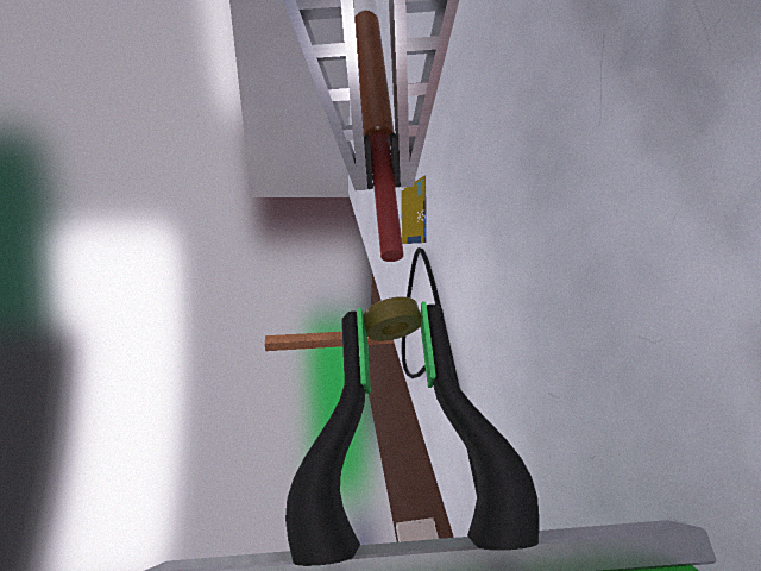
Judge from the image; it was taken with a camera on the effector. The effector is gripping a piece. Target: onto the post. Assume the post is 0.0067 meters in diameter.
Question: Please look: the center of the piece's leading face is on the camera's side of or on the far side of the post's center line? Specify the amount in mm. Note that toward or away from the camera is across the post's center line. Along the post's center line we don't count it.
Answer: camera's side, 1.7 mm
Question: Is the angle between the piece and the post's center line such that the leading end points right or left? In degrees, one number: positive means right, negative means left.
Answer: -9
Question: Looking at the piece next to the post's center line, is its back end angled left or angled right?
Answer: right
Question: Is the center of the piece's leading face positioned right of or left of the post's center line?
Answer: left
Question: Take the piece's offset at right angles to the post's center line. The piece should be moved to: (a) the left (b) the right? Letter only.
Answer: b
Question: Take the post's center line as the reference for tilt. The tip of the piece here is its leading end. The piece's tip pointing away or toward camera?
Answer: away
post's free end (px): [392, 256]
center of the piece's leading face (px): [389, 310]
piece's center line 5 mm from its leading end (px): [394, 327]
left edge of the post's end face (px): [380, 257]
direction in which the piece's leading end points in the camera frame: [-0.24, -0.85, 0.48]
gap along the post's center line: 17.3 mm
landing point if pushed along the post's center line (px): [384, 254]
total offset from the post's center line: 2.8 mm
